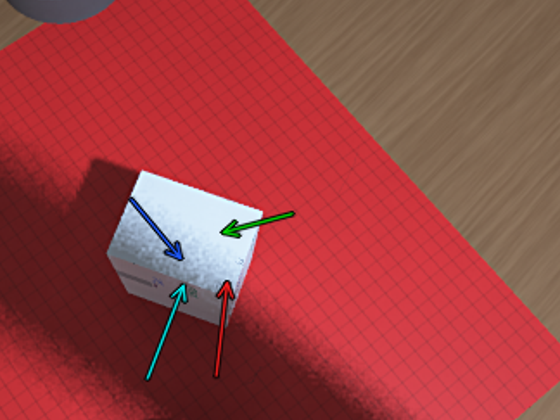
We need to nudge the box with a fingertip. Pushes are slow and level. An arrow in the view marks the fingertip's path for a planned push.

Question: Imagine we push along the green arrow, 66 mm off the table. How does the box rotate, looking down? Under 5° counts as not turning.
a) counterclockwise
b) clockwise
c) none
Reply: c
